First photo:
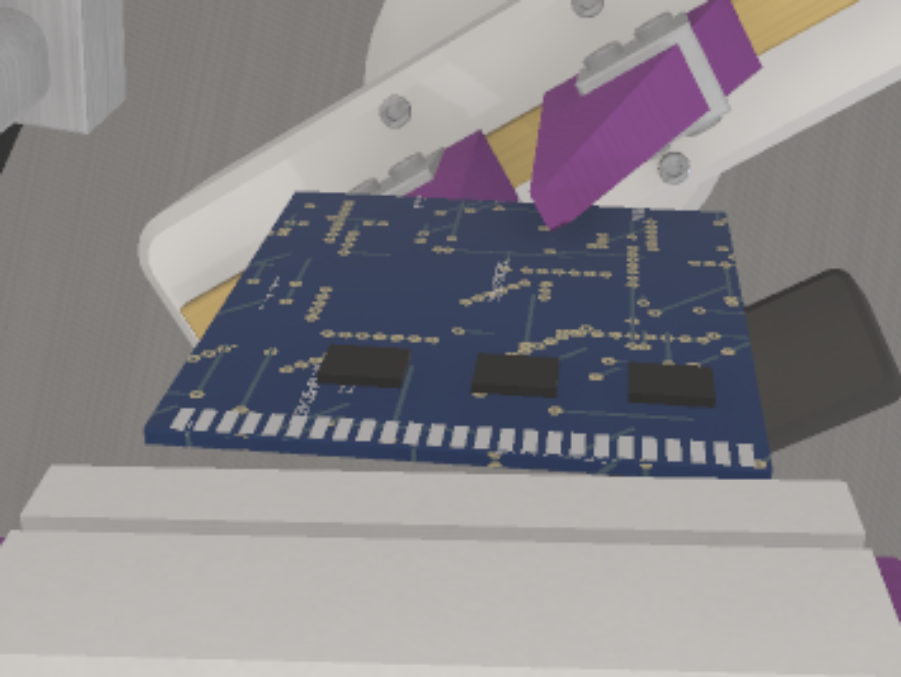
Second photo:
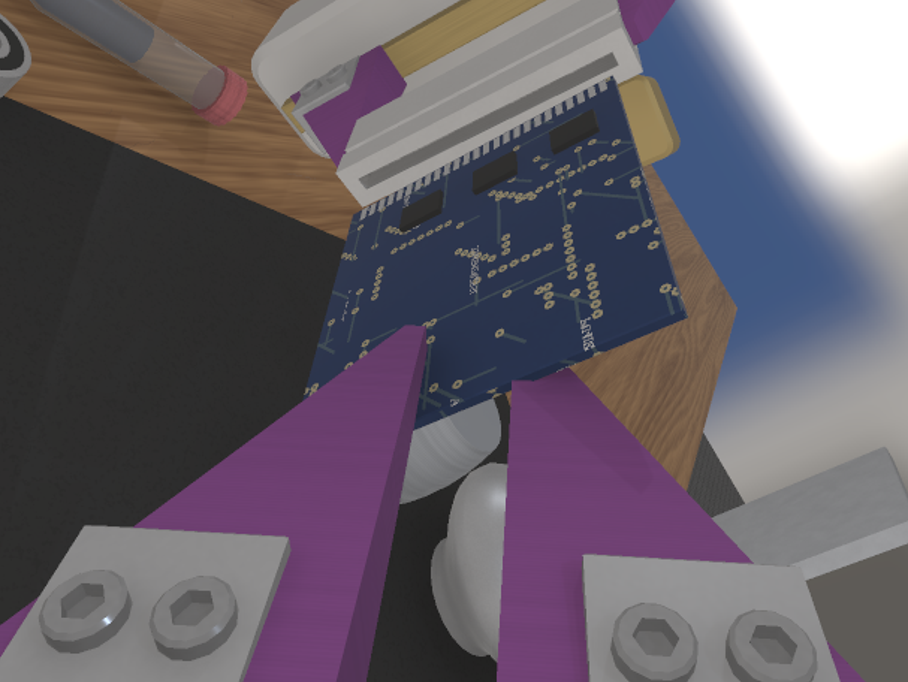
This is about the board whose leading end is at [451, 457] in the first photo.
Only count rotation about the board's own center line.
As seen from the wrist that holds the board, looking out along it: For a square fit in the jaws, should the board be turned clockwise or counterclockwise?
Clockwise

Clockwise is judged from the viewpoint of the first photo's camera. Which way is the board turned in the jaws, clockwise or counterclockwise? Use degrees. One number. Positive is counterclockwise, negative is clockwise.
-31

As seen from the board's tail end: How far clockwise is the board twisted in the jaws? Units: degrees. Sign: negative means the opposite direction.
-31
